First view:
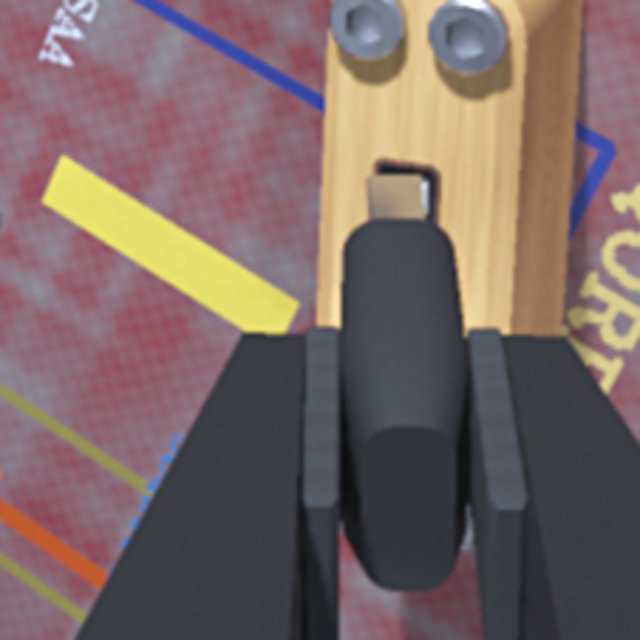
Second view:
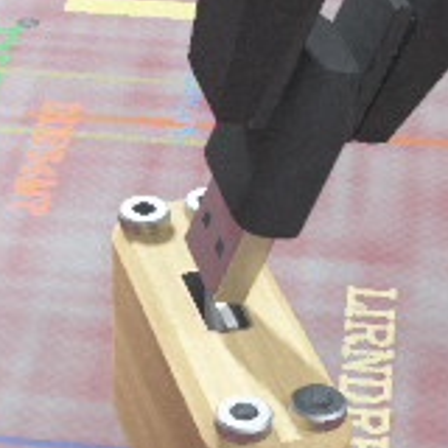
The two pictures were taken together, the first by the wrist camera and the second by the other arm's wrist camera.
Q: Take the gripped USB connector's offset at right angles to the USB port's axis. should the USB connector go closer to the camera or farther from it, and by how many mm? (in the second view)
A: closer to the camera, 1 mm
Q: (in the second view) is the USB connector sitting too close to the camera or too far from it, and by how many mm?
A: too far from the camera, 1 mm
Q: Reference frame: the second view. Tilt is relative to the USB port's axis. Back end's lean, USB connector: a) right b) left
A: a
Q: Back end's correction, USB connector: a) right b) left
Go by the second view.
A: b
